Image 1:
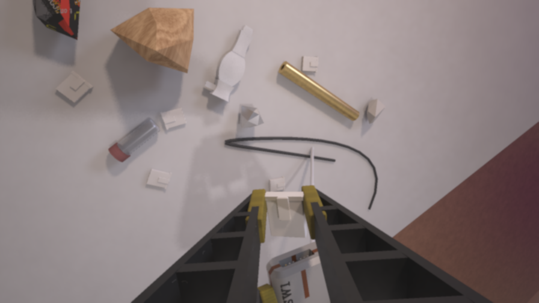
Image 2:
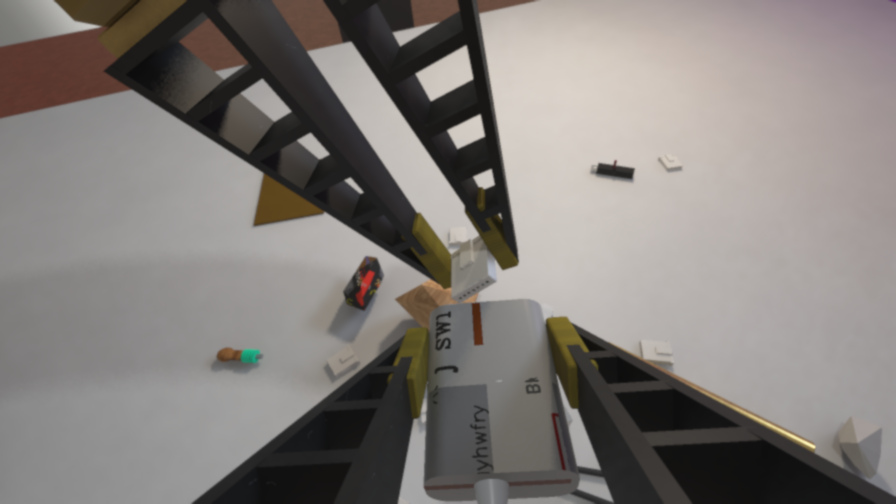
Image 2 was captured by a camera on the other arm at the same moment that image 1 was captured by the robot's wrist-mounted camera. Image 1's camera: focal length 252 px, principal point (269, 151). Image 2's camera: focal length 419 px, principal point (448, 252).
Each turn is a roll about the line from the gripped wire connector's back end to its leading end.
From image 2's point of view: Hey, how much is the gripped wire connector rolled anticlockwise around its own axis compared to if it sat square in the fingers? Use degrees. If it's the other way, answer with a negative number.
15
